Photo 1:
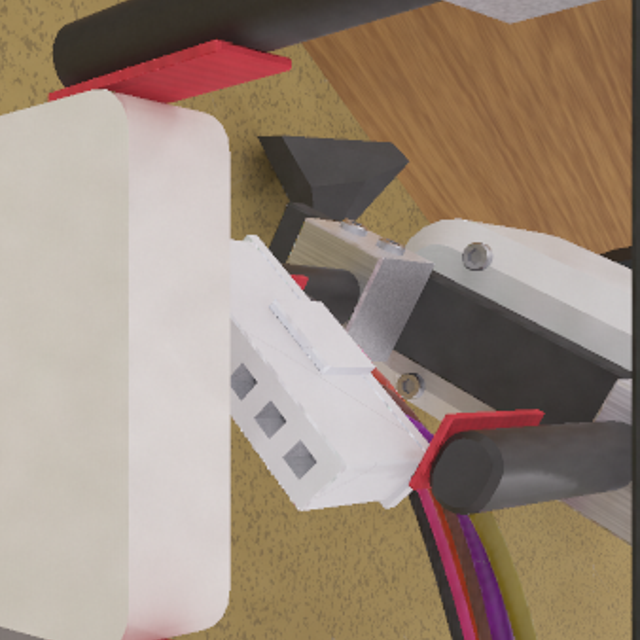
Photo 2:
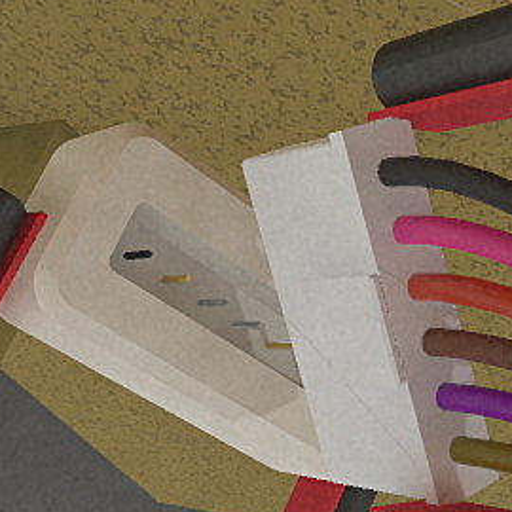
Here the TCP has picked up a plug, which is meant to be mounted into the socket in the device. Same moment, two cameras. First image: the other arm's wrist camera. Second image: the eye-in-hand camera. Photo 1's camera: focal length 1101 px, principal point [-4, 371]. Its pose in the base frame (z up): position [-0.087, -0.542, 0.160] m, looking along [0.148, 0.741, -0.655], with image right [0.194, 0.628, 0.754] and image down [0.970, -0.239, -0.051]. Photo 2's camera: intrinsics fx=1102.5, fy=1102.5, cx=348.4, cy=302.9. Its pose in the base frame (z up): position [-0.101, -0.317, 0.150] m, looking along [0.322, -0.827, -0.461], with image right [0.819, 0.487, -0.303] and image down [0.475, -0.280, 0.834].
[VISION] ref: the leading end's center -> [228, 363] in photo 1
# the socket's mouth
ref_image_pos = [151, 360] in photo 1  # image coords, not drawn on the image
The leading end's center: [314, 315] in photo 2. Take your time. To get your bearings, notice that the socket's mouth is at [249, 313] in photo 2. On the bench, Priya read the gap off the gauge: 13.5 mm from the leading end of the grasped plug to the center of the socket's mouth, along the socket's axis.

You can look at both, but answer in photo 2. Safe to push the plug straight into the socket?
No. Twist the plug 43 degrees counterclockwise, as seen from its back end. Then push it straight in.
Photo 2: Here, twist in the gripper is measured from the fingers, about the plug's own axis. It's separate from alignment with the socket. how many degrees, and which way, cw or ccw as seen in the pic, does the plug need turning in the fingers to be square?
18° cw
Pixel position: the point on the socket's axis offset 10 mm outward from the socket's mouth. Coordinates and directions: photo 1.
[208, 360]
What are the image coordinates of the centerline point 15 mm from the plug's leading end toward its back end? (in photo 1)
[302, 363]
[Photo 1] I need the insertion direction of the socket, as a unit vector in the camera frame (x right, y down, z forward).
[-0.77, 0.00, -0.63]
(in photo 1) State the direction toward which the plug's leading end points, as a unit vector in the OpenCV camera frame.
[-0.77, 0.00, -0.63]
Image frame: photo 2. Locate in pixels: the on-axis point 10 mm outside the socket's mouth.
[295, 313]
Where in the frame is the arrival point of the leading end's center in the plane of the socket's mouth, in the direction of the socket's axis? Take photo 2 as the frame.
[250, 315]
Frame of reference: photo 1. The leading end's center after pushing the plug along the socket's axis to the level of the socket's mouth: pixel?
[151, 362]
